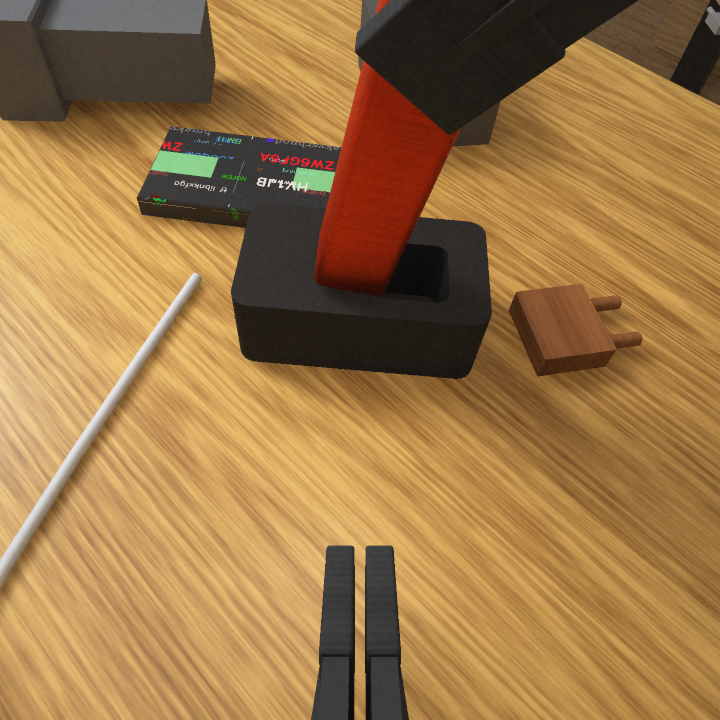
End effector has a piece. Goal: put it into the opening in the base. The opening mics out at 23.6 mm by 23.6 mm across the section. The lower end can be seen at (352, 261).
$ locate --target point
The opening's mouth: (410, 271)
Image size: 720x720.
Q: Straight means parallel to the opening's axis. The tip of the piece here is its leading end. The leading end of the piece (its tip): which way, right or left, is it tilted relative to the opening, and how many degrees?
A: Left, 10°

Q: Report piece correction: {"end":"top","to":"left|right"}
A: {"end":"top","to":"left"}

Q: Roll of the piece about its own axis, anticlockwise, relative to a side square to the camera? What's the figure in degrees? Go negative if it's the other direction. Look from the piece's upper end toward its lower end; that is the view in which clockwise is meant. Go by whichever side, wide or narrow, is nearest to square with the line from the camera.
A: 11

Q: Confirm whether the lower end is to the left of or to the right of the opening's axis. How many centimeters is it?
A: 1.81 cm left

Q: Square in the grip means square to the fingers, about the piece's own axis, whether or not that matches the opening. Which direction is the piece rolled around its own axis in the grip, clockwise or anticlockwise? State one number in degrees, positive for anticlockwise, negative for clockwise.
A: 0

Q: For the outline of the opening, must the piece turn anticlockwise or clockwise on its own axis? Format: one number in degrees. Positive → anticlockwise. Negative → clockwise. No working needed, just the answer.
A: 0

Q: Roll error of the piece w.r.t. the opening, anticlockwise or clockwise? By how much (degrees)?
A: 0°

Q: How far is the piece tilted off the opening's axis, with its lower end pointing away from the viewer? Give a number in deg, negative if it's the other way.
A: 7

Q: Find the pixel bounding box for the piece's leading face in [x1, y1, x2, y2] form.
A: [312, 225, 389, 297]

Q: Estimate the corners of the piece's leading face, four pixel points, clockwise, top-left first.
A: (320, 225), (389, 239), (384, 297), (312, 284)

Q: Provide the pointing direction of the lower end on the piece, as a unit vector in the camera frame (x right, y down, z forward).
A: [-0.21, 0.43, 0.88]

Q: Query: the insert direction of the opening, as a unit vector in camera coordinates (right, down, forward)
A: [-0.06, 0.57, 0.82]

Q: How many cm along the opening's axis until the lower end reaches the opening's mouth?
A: 0.31 cm

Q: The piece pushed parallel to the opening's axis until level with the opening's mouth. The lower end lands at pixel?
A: (351, 268)
